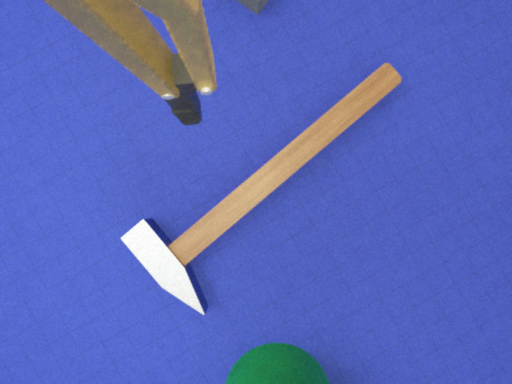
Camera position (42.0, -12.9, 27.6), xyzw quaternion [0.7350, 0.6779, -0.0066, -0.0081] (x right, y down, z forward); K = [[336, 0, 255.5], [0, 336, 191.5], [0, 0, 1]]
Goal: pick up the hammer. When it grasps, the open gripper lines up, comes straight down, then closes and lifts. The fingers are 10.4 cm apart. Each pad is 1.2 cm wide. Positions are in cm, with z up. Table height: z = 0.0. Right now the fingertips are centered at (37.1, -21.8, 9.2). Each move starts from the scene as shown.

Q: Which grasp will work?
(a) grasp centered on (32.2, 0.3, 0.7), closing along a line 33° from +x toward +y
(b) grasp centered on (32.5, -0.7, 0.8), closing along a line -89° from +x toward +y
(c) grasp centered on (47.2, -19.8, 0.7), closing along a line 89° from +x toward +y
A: (c)

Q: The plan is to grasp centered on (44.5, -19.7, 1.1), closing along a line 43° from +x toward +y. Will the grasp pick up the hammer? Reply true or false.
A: true

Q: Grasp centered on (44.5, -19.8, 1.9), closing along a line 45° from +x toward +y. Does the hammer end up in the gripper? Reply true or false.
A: false

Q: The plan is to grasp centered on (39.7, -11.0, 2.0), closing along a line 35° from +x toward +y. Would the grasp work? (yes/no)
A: no

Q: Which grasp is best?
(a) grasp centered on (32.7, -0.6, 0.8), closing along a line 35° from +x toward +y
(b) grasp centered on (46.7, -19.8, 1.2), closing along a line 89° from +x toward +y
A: (b)

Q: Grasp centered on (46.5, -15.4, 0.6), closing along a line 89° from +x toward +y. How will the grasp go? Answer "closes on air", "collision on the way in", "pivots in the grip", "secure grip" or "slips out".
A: collision on the way in

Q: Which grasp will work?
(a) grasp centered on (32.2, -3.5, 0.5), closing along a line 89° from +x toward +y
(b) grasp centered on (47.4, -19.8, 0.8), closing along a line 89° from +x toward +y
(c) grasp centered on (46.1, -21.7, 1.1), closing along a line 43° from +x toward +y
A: (b)

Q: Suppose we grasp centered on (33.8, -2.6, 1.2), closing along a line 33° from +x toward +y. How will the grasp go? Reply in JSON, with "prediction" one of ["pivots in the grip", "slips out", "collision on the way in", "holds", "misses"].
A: {"prediction": "pivots in the grip"}

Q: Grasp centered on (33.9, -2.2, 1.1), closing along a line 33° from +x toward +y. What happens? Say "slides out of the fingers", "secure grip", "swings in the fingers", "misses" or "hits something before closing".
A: swings in the fingers

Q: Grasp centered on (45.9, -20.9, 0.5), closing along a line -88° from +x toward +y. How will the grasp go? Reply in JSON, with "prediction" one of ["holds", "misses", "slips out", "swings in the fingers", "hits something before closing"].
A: {"prediction": "holds"}
